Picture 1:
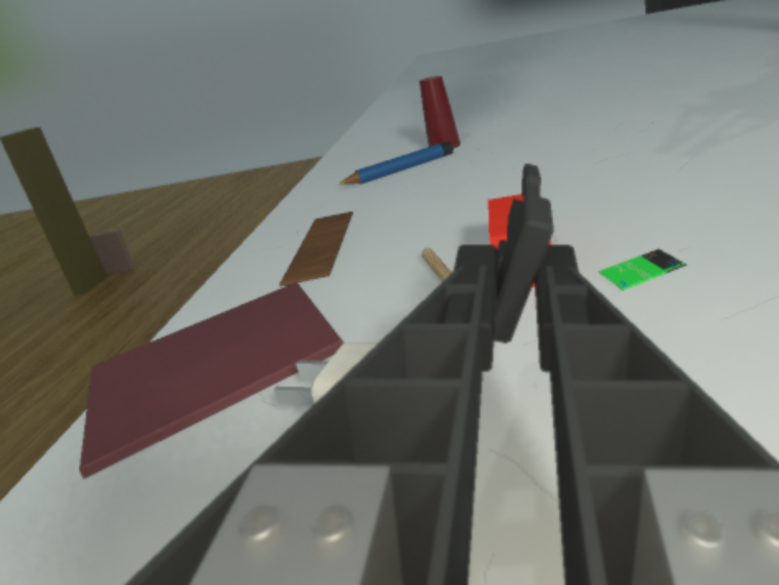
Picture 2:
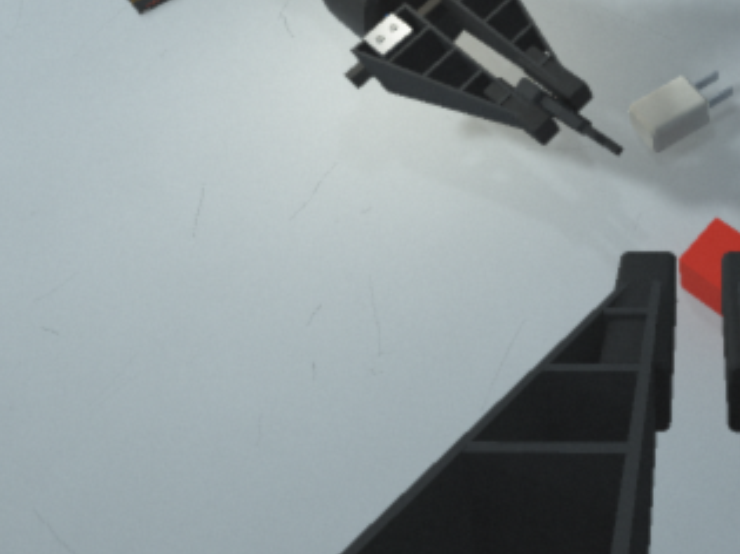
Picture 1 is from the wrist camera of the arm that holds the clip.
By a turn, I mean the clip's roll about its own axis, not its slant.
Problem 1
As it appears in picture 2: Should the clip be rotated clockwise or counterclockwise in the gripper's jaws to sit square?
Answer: clockwise

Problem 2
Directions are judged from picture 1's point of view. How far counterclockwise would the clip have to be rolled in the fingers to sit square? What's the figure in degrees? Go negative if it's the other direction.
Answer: 16

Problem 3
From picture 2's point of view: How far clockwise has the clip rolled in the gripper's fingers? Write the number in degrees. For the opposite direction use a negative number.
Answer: -16
